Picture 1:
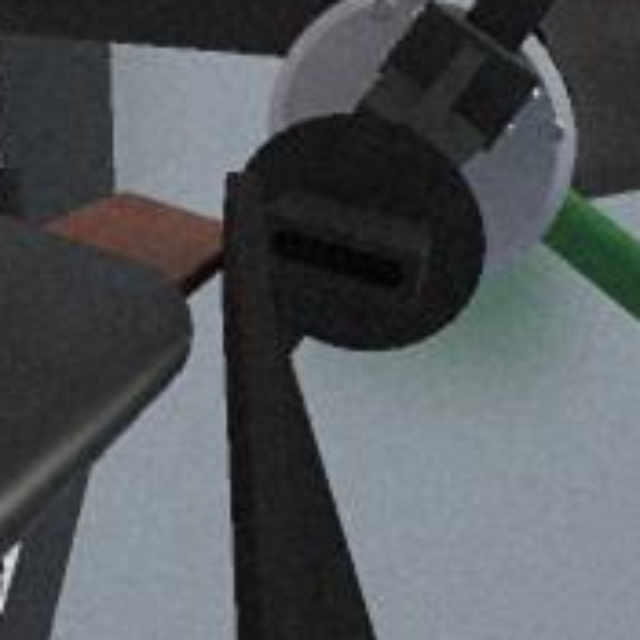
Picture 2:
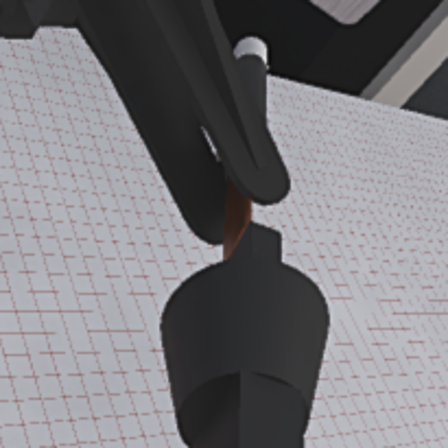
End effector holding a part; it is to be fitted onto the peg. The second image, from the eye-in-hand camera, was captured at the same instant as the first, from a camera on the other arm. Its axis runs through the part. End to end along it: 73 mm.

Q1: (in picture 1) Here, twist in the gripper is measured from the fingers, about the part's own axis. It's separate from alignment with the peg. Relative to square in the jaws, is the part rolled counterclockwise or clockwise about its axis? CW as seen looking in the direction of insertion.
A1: Clockwise
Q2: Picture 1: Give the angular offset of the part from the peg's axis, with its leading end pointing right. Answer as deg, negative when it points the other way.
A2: 0.6
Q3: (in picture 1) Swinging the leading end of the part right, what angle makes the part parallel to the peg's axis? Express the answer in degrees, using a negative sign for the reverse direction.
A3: -0.6
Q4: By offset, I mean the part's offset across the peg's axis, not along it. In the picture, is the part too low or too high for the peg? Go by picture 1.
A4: It's too low in the picture.
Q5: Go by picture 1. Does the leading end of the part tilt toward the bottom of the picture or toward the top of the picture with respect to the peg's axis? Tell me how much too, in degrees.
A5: Down, 0.6 degrees
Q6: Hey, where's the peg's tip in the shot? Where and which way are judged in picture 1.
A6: [181, 220]
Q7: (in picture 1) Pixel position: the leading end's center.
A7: [337, 258]
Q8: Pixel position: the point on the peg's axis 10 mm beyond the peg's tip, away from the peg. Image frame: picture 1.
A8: [204, 206]
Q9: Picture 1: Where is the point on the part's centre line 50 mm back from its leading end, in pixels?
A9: [378, 195]
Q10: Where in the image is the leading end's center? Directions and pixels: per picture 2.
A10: [245, 260]
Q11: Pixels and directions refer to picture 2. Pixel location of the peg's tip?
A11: [236, 251]
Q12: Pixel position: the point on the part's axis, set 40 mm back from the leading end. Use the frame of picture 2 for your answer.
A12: [242, 430]
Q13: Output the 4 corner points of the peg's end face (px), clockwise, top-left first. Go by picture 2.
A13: [243, 225], [253, 229], [229, 275], [220, 272]
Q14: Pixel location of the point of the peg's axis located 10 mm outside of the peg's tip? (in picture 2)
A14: [235, 280]
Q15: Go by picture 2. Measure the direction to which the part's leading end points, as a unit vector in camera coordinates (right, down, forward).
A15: [0.02, -0.63, 0.77]
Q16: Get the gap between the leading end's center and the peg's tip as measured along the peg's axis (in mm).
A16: 21.1 mm
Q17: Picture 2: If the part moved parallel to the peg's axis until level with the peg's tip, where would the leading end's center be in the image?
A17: [247, 197]
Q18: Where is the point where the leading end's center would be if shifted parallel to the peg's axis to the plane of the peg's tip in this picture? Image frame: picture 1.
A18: [308, 297]
